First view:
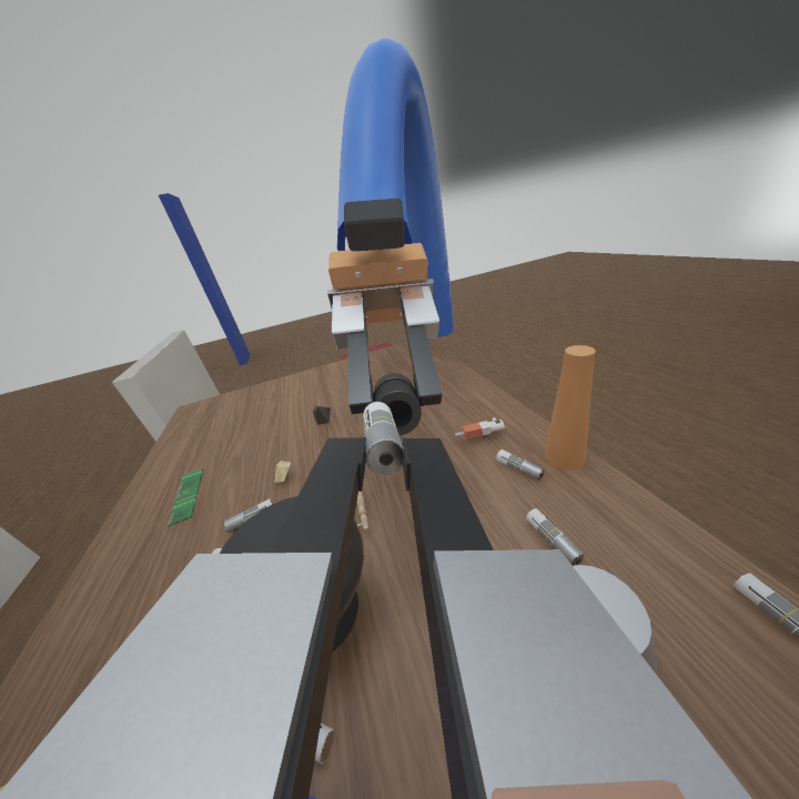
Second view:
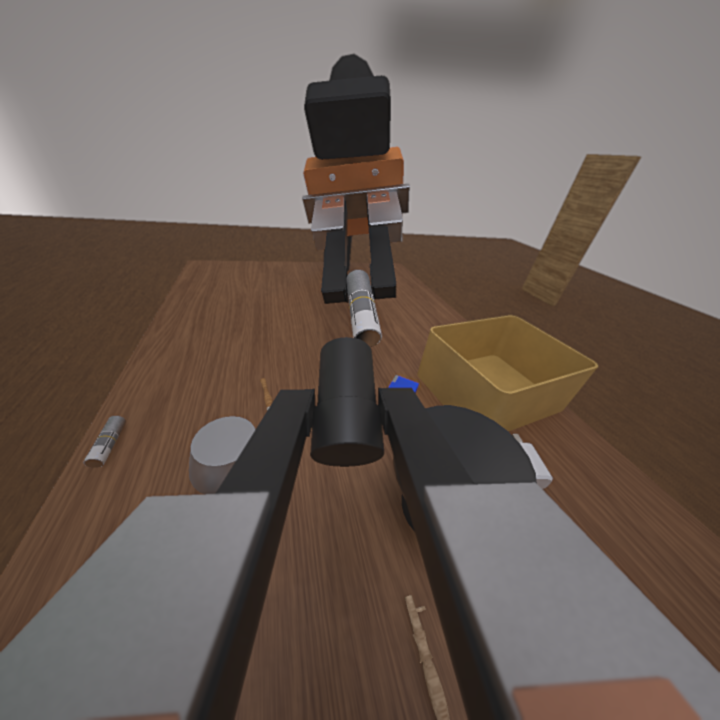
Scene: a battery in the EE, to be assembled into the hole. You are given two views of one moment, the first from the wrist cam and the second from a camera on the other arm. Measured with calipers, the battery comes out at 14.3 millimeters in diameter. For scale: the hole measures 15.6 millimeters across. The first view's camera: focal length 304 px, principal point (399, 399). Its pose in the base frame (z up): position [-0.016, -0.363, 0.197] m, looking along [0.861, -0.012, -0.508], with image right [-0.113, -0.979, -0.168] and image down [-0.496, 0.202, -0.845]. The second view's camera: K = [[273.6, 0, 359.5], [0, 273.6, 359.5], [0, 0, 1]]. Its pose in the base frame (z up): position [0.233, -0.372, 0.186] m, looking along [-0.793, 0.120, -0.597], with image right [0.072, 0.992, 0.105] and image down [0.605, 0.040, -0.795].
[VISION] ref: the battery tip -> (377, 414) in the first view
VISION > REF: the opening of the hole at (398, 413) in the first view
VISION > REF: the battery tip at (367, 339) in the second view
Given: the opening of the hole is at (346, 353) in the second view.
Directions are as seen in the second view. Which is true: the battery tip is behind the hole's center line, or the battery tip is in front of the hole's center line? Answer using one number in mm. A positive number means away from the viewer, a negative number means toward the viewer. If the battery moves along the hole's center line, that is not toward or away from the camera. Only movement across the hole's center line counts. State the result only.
-2.3
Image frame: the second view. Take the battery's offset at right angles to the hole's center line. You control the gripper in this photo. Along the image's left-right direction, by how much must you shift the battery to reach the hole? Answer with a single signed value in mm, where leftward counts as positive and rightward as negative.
+11.2 mm
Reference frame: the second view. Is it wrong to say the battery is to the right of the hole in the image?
No
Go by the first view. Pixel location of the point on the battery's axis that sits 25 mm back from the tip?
(380, 432)
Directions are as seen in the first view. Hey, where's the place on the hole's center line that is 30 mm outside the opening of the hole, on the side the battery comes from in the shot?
(402, 433)
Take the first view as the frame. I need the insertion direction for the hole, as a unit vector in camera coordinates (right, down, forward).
[-0.06, -0.25, 0.97]
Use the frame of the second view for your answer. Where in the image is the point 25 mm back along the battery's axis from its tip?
(362, 306)
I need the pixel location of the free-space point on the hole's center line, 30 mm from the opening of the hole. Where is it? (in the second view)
(345, 311)
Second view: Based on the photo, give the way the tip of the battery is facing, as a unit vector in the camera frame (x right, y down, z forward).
[0.11, 0.78, -0.62]
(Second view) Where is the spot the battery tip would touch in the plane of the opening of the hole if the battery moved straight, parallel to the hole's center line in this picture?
(368, 349)
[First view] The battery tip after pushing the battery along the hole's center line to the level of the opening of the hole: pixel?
(377, 411)
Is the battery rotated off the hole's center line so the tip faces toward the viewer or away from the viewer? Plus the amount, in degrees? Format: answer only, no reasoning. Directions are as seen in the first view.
1° toward
